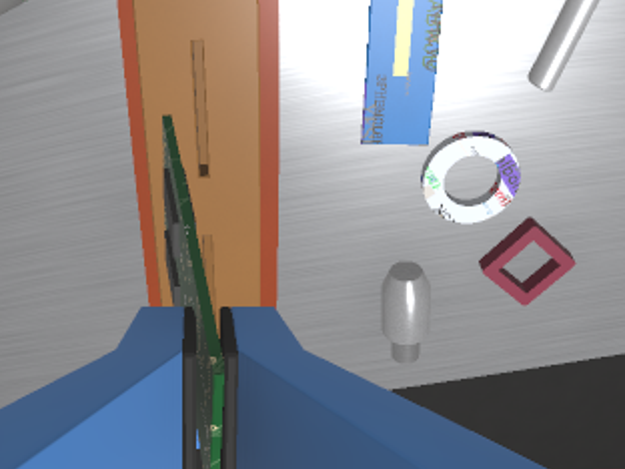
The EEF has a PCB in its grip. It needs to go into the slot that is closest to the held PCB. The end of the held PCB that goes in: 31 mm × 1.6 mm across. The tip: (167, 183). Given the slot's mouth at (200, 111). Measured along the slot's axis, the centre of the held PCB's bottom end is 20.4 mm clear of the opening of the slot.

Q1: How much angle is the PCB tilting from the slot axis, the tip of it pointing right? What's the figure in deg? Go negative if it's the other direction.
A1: -10
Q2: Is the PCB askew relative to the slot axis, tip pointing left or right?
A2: Left
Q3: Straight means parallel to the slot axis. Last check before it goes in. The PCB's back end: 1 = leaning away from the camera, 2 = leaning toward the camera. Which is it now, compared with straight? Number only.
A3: 1
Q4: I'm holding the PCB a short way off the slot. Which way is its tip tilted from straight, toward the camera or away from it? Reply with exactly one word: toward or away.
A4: toward
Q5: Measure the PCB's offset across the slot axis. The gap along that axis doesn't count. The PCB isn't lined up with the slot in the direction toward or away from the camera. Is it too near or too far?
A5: Too far
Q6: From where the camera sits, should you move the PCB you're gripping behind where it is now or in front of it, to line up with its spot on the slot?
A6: In front
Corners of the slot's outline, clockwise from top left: (191, 41), (201, 41), (208, 176), (199, 176)
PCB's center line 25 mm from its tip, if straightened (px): (158, 262)
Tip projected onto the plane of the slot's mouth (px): (173, 132)
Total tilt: 12°
